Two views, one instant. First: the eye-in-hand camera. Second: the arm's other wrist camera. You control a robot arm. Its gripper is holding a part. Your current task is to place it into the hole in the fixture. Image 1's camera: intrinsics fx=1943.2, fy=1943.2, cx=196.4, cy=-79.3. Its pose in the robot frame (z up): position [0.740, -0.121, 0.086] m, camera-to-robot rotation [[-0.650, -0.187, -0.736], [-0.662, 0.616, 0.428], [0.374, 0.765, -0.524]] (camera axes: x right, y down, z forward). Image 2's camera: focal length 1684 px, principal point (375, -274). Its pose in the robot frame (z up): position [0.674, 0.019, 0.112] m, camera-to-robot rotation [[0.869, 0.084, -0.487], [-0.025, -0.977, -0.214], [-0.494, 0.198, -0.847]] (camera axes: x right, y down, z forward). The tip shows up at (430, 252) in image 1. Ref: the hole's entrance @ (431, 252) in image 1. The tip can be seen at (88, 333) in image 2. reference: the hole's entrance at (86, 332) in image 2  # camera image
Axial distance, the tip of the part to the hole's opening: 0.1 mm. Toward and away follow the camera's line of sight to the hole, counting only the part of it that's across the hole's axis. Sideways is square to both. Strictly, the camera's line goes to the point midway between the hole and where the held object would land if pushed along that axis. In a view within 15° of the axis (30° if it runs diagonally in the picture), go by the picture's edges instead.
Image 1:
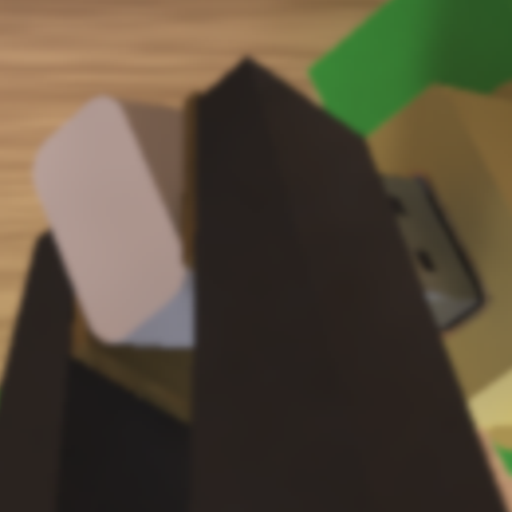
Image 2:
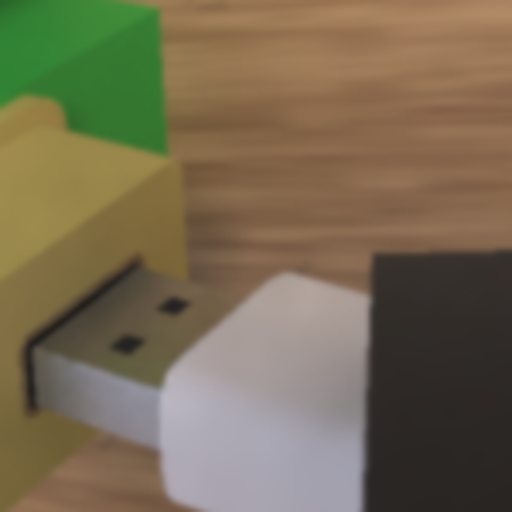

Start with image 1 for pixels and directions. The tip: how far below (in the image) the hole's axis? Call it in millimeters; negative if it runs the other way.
0.0
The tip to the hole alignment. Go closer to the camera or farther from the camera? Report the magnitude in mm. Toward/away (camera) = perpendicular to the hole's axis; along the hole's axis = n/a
0.0 mm
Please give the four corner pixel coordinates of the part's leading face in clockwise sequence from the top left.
(381, 206), (418, 177), (482, 300), (443, 329)
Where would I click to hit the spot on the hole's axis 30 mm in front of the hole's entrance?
(199, 227)
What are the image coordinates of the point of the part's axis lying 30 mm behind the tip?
(197, 227)
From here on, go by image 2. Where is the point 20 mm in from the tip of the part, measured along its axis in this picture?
(330, 413)
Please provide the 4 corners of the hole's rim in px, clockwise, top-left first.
(23, 345), (139, 257), (143, 321), (28, 413)
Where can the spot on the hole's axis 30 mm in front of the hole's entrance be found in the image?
(466, 458)
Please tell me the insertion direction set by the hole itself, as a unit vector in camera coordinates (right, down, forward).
[-0.87, -0.08, 0.49]
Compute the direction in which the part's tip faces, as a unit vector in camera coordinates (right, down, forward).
[-0.87, -0.08, 0.49]
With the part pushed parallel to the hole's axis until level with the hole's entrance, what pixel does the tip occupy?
(86, 332)
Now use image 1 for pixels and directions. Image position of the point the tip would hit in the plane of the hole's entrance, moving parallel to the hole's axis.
(431, 252)
